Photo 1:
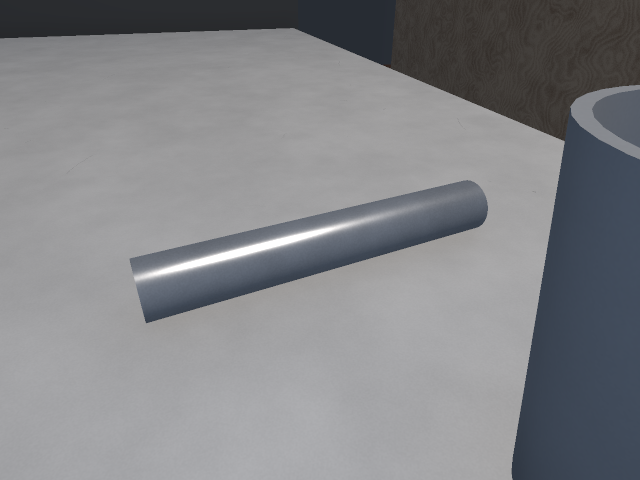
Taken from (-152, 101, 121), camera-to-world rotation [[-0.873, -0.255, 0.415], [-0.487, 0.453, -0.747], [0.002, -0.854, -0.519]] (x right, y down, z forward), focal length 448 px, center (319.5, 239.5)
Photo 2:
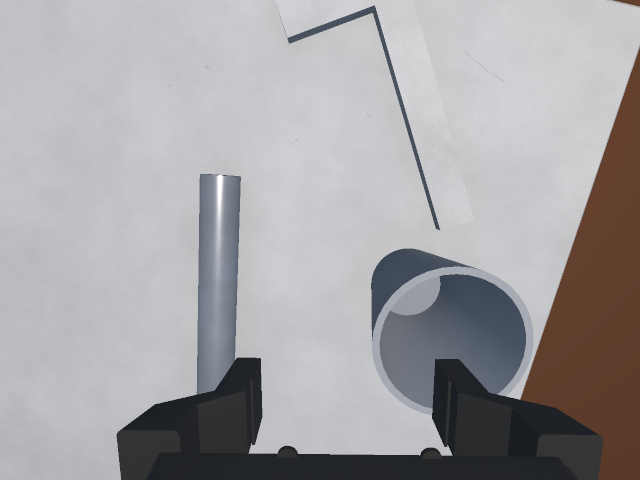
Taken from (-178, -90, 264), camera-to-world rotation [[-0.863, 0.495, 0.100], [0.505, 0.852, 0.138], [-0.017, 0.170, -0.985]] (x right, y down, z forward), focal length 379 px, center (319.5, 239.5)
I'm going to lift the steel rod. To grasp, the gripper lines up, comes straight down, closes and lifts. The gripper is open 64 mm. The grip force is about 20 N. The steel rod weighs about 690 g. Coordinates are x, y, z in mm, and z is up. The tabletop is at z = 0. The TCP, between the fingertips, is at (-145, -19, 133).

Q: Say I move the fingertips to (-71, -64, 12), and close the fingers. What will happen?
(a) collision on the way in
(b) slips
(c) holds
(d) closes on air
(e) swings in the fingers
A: c

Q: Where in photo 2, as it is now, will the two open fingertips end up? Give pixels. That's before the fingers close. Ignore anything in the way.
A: (165, 287) and (257, 287)
